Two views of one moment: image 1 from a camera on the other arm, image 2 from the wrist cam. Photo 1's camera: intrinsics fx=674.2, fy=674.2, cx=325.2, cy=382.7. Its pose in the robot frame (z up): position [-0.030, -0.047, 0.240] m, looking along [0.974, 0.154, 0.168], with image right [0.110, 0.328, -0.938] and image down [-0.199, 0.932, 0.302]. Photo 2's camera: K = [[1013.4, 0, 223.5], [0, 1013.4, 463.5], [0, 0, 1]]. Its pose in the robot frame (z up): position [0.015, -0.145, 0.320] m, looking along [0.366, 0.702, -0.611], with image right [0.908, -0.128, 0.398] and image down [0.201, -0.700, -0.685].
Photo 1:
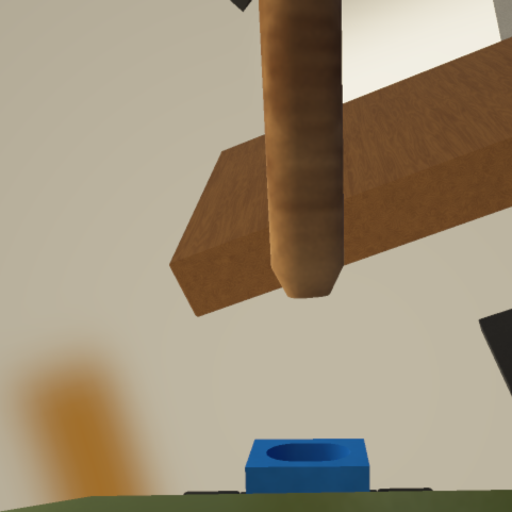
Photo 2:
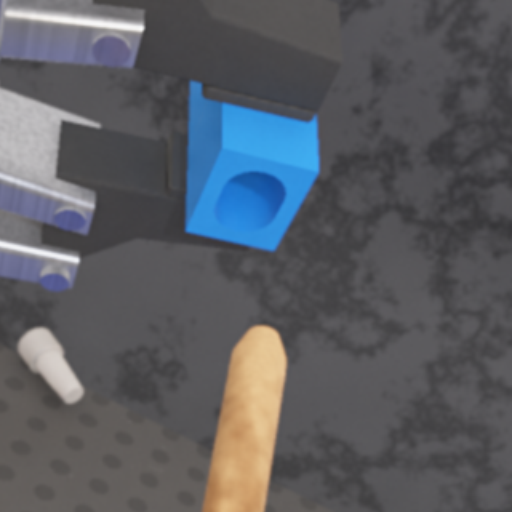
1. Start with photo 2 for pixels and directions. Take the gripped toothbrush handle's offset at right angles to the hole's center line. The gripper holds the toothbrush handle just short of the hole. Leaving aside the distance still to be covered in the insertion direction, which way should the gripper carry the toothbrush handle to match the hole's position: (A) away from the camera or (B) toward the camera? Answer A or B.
B
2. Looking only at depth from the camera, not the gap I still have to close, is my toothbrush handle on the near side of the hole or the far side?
It's on the far side.
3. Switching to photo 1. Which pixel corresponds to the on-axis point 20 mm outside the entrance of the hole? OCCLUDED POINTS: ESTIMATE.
[306, 311]
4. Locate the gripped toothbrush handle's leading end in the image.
[308, 294]
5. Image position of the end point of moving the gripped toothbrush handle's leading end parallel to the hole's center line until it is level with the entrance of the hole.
[310, 448]
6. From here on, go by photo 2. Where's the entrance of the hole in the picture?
[249, 202]
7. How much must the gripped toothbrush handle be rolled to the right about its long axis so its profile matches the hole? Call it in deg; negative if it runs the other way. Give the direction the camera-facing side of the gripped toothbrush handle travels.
17
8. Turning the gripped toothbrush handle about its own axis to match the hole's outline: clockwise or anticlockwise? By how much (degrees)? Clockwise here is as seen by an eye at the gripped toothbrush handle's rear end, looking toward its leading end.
Clockwise, 17 degrees
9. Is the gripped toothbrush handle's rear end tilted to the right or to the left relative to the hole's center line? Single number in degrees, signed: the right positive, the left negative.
-8
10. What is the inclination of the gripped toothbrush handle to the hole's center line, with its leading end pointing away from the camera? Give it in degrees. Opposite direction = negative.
4
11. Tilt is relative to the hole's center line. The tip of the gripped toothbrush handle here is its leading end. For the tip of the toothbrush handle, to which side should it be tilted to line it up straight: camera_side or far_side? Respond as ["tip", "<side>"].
["tip", "camera_side"]
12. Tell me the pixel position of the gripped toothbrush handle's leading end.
[262, 341]
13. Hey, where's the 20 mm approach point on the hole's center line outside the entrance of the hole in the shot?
[250, 324]
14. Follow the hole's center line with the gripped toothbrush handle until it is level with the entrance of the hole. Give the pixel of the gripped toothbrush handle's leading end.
[260, 206]
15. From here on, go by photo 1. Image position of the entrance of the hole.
[308, 451]
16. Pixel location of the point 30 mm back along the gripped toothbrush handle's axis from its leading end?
[301, 54]
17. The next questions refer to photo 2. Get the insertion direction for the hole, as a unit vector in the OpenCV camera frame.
[0.01, -0.88, 0.47]
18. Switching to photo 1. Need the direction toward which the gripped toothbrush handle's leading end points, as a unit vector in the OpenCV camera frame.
[0.02, 0.94, 0.35]
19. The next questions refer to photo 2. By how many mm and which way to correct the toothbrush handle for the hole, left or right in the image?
2 mm left
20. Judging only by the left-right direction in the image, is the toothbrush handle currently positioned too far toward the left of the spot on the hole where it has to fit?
No
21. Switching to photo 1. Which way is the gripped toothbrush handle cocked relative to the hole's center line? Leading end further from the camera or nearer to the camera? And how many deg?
Further, 9 degrees
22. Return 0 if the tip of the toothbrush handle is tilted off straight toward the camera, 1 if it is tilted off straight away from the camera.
1
